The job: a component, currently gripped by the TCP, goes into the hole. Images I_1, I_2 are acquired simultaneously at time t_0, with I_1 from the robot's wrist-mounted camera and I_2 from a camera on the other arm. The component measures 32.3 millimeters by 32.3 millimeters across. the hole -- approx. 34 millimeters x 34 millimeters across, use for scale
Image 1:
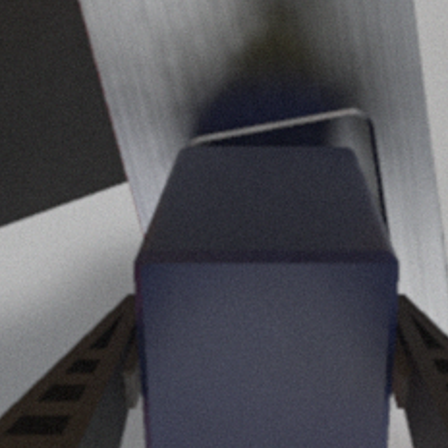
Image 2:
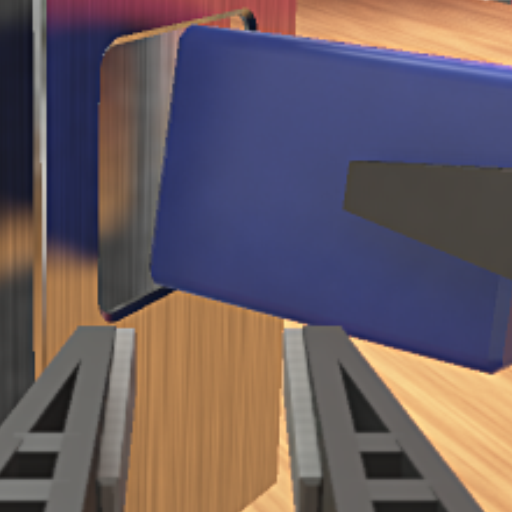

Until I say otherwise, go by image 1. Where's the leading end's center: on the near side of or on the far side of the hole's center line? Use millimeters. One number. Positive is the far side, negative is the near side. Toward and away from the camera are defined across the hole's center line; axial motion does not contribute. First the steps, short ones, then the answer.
Image 1: leading end at [266, 227], hole at [291, 213]
Image 2: leading end at [228, 151], hole at [183, 158]
Let g be the gap along the axis, d the offset away from image 1's camera, and s the offset to the right in image 1
s ≈ -4.7 mm
In image 1 it looks 2.5 mm out along the axis: 0.38 g + 0.93 d + 0.04 s = 2.5
In image 2 it looks 5.6 mm out along the axis: 0.85 g - 0.08 d - 0.53 s = 5.6
Solving: g = 3.8 mm, d = 1.3 mm
So: 1.3
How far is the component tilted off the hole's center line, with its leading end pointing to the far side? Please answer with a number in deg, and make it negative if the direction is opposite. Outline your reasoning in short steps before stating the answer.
Leading end at [266, 227]
30 mm back along its center line: [266, 308]
If it were straight, that would be at [263, 308]
The difference has a component of 0.4 px to the near side
At about 6.03 px/mm, that's 0.4 / 6.03 = 0.1 mm
Its tail end leans asin(0.1 / 30) = 0° that way
So: 0
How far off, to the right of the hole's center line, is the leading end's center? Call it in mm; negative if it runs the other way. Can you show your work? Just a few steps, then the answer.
Leading end at [266, 227], hole at [291, 213]
Gap along the axis ≈ 3.8 mm
Pushed straight in, it lands at [266, 219]
Its miss has a component of 24.5 px left
Scale that way ≈ 5.22 px/mm
Offset = 24.5 / 5.22 = 4.7 mm
So: -4.7
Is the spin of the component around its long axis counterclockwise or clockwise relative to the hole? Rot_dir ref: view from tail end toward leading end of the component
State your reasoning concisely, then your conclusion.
Across its leading end, its midline runs from [186, 227] to [346, 227]
Matched to the hole, that would run from [188, 241] to [345, 213]
So it's rolled about 11° clockwise
So: clockwise
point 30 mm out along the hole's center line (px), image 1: [295, 287]
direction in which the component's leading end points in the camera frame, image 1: [0.00, -0.32, 0.95]
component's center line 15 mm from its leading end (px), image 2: [328, 171]
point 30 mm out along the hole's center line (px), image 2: [393, 200]
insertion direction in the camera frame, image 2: [-0.84, -0.14, 0.52]
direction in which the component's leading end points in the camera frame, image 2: [-0.83, -0.14, 0.53]
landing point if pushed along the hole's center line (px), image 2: [203, 147]
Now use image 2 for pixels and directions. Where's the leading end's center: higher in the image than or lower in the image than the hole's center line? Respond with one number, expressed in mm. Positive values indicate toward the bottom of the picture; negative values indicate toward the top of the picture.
-2.0
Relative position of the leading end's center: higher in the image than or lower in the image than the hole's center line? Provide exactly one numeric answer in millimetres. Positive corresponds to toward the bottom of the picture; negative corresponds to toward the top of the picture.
-2.0
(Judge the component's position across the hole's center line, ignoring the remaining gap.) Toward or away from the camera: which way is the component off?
Away from the camera
